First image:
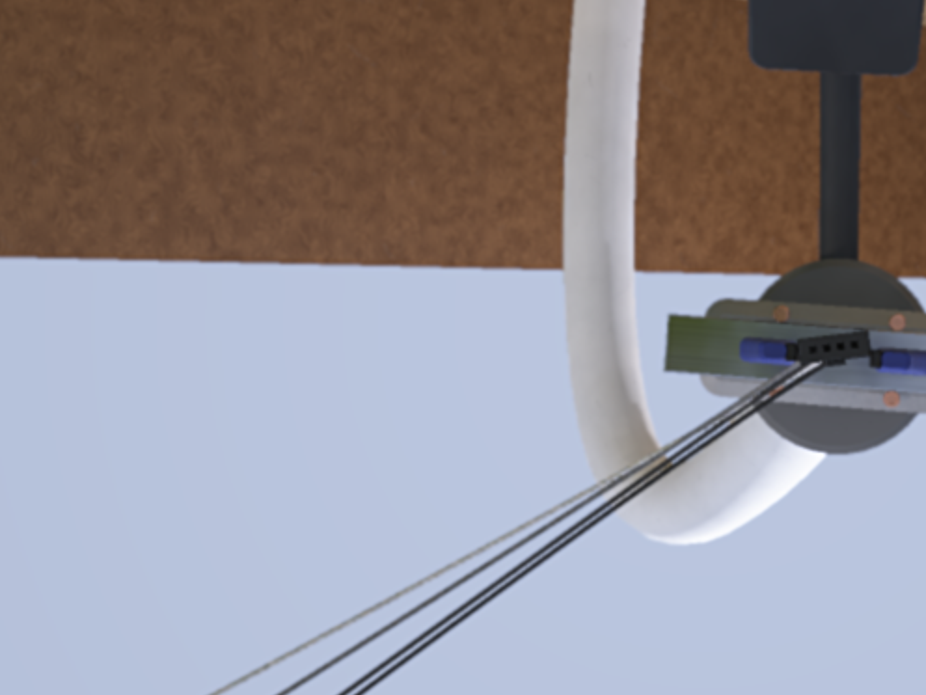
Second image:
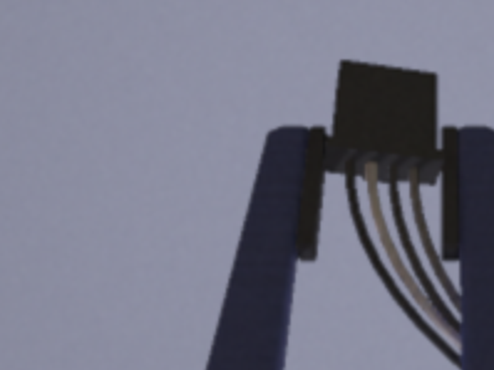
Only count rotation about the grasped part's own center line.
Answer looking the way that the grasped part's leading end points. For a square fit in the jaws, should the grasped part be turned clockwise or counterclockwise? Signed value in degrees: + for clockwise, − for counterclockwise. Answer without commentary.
-11
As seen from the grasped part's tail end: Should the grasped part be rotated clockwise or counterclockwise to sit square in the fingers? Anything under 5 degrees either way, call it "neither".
Counterclockwise
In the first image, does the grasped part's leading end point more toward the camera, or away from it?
Toward
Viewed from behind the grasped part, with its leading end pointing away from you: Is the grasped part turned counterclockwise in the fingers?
No
